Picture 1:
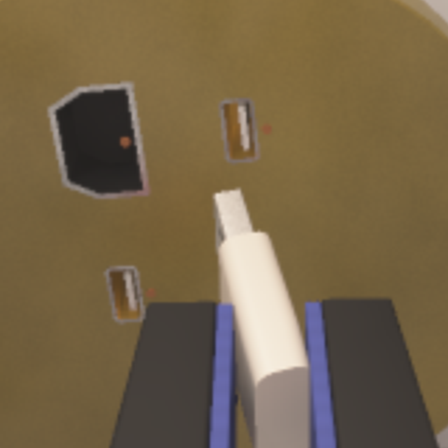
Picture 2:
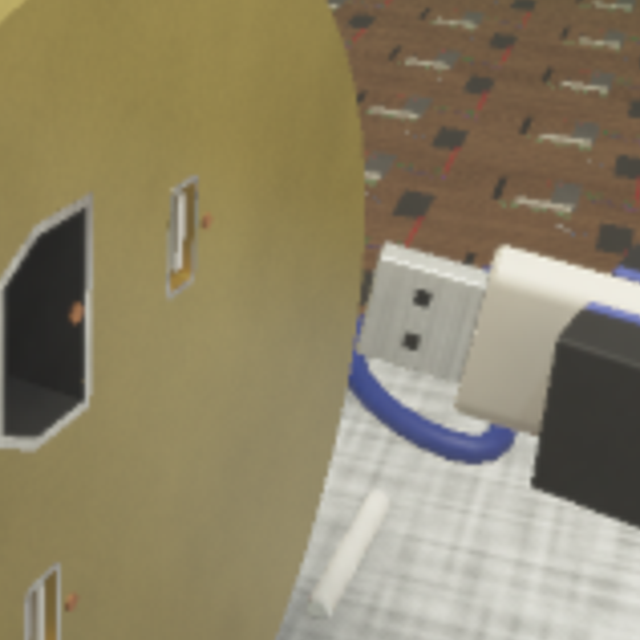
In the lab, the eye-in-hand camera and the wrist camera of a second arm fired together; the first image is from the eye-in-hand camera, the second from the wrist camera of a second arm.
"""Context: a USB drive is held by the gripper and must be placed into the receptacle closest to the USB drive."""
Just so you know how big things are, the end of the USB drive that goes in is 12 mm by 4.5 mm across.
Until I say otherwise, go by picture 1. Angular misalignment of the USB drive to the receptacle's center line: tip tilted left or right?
Left
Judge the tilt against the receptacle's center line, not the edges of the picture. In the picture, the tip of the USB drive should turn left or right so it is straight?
right
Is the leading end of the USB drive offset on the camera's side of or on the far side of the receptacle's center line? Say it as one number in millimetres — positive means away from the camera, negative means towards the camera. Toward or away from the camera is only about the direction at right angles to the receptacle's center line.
+0.5
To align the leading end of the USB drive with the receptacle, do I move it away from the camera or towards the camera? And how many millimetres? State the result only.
0.5 mm towards
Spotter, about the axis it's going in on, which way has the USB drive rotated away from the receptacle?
Clockwise
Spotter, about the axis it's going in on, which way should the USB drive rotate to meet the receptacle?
Counterclockwise
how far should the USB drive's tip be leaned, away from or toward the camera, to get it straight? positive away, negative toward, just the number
+6°
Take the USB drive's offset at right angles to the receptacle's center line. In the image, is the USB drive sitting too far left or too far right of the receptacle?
Left
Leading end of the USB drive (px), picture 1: (228, 218)
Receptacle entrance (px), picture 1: (239, 130)
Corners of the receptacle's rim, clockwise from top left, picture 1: (222, 103), (249, 101), (256, 157), (229, 160)
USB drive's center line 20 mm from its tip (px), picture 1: (257, 323)
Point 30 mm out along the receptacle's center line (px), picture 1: (235, 238)
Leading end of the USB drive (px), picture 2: (369, 297)
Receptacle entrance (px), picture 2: (182, 236)
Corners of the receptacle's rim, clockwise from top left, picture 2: (173, 194), (195, 179), (191, 277), (169, 294)
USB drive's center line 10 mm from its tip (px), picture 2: (457, 323)
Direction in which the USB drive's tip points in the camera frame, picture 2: [-0.95, -0.26, 0.16]
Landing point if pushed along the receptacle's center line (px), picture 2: (176, 243)
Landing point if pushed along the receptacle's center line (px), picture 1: (232, 132)
